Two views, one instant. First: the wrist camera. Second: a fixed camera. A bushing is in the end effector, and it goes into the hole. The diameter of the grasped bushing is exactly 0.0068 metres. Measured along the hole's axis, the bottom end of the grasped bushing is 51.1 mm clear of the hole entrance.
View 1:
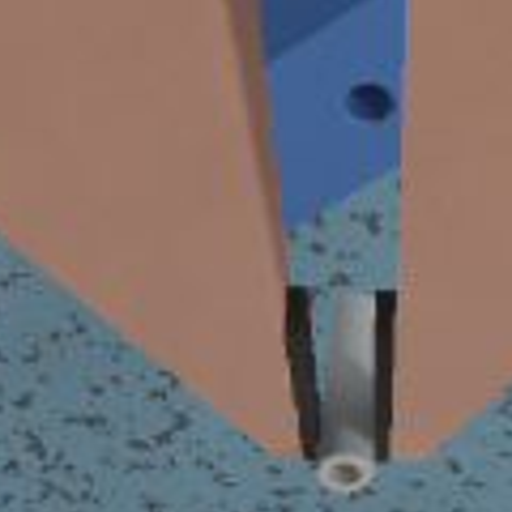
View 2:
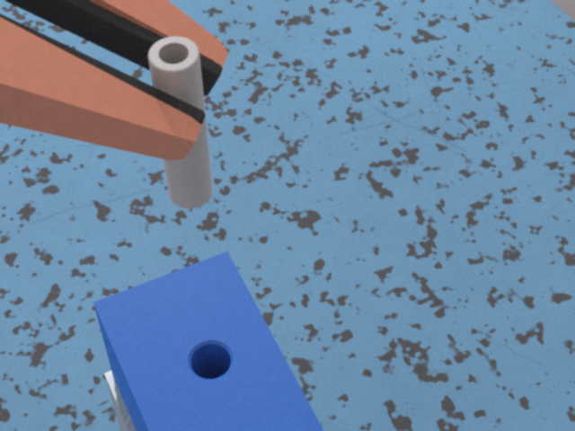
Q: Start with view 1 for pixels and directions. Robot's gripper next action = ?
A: It's lined up and straight, so slide it straight in.

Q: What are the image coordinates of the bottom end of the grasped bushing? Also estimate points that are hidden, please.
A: [355, 312]

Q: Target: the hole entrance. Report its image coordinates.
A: [369, 105]

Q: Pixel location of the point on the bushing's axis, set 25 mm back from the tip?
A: [346, 449]

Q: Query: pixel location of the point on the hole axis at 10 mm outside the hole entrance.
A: [366, 139]

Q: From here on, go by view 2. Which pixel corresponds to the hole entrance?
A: [210, 359]

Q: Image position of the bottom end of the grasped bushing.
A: [190, 191]

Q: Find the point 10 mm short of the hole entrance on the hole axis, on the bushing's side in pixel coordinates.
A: [207, 332]

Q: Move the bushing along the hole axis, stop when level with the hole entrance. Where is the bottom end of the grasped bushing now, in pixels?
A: [211, 360]

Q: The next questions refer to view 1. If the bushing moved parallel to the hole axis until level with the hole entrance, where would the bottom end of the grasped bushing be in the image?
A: [369, 105]
